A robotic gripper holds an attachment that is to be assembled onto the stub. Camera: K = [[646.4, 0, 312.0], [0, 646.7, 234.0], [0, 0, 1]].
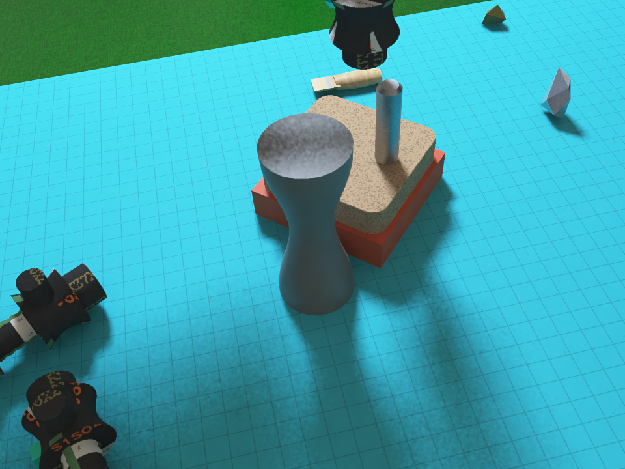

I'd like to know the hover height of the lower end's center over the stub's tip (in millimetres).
11.9
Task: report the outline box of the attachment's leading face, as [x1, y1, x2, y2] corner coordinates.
[342, 42, 387, 70]
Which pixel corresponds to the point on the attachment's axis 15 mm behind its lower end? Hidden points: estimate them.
(364, 30)
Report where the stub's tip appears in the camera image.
(389, 84)
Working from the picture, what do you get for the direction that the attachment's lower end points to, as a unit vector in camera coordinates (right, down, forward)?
[0.08, 0.62, 0.78]
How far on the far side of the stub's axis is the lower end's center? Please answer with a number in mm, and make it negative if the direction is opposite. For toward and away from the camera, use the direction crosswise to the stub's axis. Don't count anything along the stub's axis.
7.7
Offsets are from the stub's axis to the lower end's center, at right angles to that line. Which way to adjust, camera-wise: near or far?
Near.
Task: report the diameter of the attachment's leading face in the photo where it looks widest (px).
45
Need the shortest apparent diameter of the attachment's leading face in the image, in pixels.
28
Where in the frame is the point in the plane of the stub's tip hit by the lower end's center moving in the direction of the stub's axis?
(364, 75)
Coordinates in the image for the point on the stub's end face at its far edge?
(389, 79)
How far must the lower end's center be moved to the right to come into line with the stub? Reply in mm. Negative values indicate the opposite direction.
13.0
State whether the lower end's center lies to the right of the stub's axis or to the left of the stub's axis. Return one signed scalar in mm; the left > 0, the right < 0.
13.0
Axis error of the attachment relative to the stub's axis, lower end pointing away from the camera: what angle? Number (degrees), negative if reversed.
2
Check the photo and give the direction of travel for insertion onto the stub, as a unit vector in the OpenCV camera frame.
[0.06, 0.64, 0.76]
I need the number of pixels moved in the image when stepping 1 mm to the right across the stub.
2.0
